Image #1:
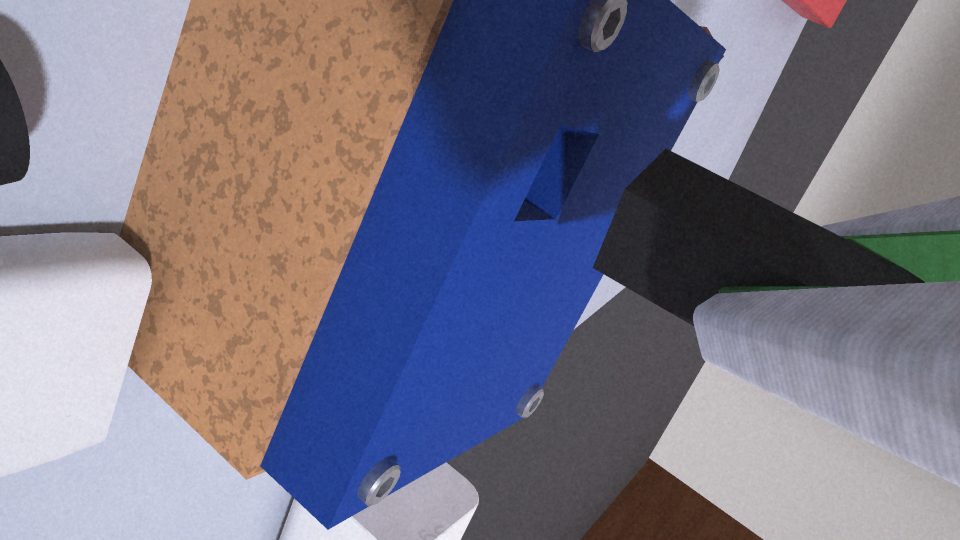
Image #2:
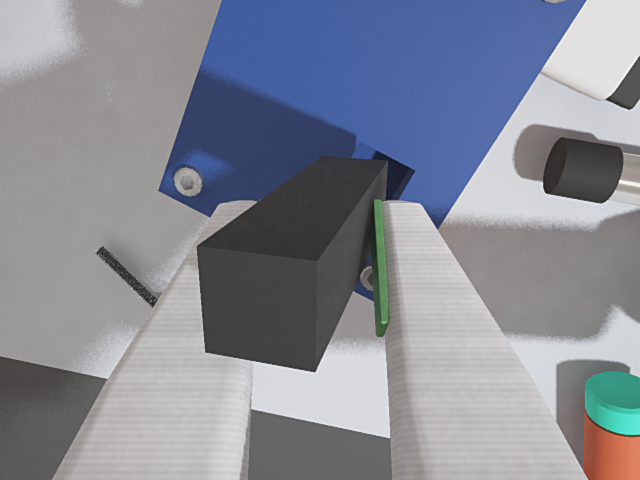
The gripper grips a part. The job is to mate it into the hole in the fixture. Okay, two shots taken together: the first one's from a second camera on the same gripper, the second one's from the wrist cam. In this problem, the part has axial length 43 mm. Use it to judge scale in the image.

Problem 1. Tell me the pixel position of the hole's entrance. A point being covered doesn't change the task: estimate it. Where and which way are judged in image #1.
(558, 176)

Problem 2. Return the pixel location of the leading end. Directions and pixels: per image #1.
(629, 208)

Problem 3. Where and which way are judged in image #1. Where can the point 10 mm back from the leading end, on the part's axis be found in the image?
(710, 251)

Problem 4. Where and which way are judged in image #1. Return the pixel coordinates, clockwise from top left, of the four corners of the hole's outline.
(560, 125), (599, 134), (555, 219), (513, 221)

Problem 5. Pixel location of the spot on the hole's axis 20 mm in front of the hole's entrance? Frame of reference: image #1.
(714, 266)

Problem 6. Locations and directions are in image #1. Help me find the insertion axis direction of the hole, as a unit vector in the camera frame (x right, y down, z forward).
[-0.77, -0.51, 0.39]

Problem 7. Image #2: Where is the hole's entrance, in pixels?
(372, 182)

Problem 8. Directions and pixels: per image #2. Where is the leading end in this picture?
(353, 190)

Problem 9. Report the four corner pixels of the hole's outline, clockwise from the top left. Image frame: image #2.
(359, 141), (415, 170), (385, 222), (332, 194)

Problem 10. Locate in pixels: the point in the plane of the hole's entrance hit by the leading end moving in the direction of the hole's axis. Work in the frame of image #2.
(358, 177)

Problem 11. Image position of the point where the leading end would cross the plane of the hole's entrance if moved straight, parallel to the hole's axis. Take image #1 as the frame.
(569, 173)

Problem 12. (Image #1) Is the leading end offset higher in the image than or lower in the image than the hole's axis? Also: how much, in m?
0.0008 m higher

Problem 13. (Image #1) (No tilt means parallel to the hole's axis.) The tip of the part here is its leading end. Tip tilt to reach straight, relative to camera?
6° away from the camera.

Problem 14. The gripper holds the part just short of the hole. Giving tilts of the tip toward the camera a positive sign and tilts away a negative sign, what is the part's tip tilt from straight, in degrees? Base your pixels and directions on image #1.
+6°

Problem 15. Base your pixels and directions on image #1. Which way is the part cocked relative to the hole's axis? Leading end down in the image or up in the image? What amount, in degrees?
1° down

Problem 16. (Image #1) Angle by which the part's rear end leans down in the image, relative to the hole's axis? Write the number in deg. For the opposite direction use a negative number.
-1

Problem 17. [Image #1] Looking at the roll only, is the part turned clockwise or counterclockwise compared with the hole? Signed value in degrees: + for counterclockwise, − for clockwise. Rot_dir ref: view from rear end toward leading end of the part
+25

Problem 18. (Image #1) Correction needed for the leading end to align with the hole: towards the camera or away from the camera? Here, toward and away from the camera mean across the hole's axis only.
Towards

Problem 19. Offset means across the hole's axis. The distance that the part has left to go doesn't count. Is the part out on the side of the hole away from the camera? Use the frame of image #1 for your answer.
Yes

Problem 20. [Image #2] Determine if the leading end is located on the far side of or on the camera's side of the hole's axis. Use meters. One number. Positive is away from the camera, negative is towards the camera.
-0.0001
